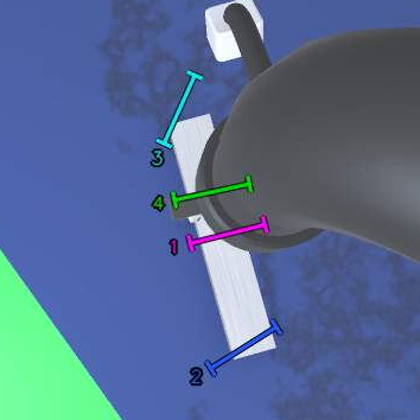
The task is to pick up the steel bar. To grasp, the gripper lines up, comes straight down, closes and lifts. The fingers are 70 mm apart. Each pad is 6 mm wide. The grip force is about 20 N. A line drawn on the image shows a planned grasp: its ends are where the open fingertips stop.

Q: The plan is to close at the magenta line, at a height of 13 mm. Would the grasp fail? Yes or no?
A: No
